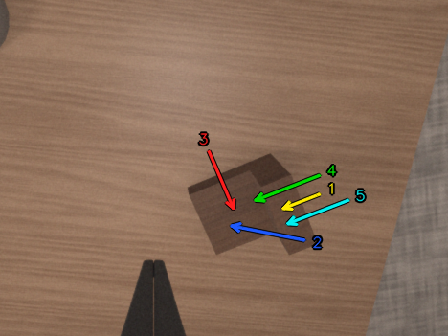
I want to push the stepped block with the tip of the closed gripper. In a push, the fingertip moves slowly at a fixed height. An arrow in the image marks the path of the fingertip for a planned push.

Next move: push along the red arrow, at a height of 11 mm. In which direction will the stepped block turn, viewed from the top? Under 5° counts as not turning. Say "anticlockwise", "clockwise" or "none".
anticlockwise
